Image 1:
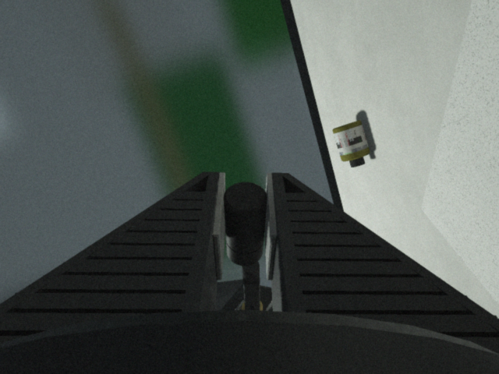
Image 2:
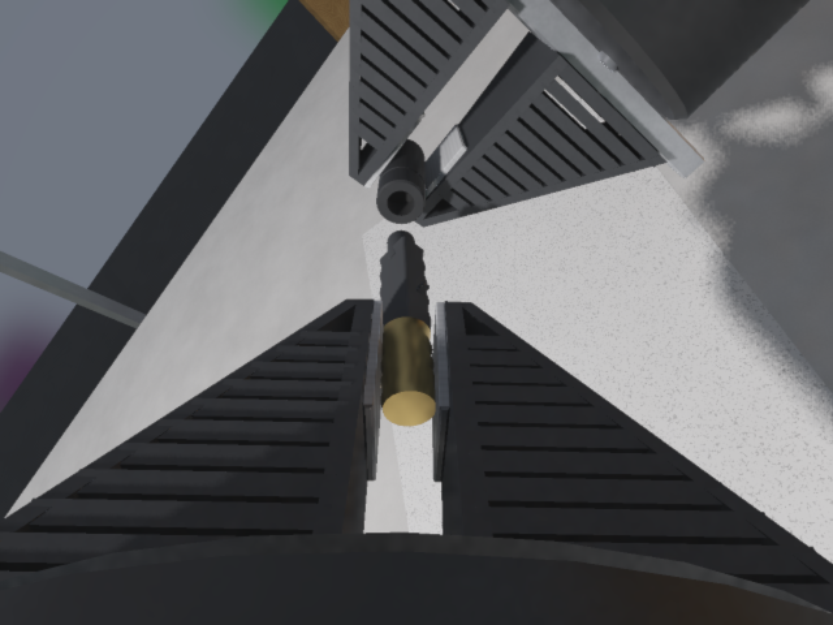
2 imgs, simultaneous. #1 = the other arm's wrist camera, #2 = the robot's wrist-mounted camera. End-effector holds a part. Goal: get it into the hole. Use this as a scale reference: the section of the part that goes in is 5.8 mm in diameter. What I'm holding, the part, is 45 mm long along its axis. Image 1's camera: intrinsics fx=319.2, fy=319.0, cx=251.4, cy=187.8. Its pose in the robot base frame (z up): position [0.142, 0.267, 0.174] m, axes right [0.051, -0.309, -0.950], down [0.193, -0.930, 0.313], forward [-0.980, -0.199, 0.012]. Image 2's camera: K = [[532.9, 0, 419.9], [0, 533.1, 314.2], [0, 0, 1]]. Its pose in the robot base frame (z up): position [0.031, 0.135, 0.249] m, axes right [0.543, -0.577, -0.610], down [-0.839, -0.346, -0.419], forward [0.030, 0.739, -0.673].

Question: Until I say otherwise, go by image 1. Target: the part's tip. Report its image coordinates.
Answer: x=250, y=265
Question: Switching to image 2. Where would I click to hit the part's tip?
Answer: x=400, y=241
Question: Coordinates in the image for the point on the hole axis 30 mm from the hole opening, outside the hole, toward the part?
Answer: x=395, y=285
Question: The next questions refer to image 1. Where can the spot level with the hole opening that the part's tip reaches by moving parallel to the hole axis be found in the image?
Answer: x=251, y=245
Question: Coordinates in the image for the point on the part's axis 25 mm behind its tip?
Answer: x=252, y=302
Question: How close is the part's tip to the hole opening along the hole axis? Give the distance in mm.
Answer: 11 mm
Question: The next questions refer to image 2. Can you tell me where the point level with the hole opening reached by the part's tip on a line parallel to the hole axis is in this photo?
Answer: x=402, y=214
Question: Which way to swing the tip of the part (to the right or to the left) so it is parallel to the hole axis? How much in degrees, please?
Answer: Right, 3 deg
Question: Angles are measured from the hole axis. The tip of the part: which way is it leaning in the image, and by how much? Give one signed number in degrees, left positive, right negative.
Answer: 3°
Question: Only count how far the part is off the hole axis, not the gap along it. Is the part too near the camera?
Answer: No
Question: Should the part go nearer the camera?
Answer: Yes
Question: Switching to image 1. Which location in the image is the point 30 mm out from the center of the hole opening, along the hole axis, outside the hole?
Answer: x=244, y=297
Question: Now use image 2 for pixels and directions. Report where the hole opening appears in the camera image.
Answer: x=400, y=203
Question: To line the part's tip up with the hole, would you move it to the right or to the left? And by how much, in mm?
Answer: 0 mm
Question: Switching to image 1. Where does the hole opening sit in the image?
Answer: x=244, y=250
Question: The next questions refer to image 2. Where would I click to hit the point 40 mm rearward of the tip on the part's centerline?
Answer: x=408, y=384
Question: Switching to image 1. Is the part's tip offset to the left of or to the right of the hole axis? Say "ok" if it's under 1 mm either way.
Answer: Right
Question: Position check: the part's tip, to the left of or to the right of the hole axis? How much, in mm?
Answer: Right, 2 mm
